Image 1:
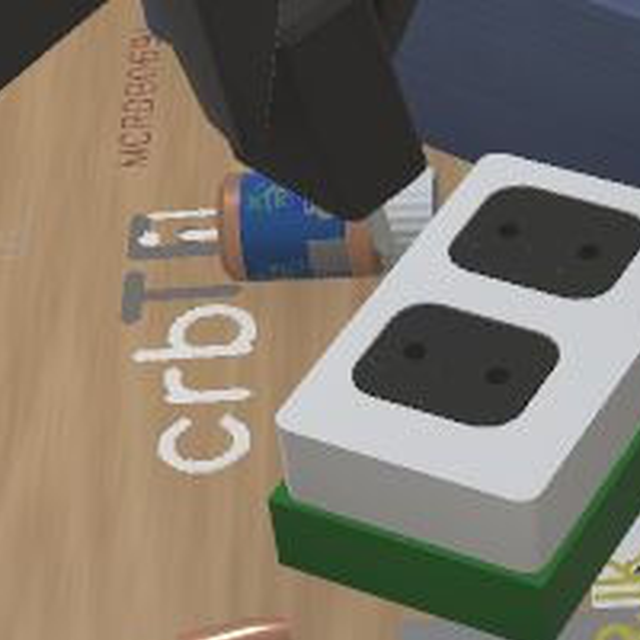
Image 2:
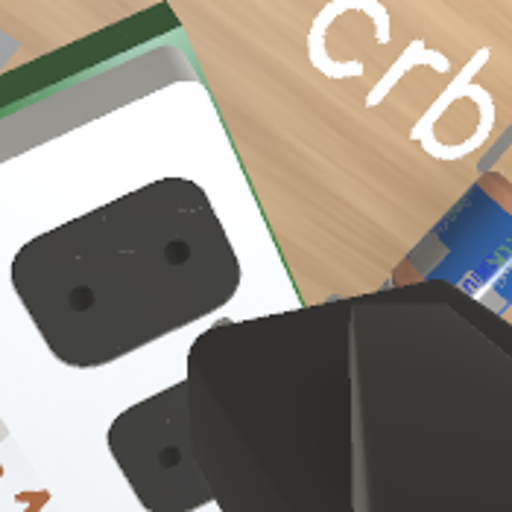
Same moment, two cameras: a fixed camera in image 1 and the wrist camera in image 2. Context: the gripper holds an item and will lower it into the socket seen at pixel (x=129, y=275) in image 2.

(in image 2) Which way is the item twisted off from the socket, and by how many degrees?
Clockwise, 22°

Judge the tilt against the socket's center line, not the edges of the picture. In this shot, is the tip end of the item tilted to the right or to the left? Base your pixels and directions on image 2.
It's tilted to the left.

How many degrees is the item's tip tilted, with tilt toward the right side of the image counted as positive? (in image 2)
-10°

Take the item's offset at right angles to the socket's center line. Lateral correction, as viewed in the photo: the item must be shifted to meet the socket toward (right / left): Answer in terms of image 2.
Left

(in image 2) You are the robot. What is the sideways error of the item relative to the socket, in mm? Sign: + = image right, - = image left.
+21 mm

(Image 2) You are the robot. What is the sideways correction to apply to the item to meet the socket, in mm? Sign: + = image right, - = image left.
-21 mm

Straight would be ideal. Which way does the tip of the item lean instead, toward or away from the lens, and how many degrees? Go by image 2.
Away from the lens, 6°

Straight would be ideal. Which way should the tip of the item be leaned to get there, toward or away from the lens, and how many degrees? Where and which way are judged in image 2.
Toward the lens, 6°
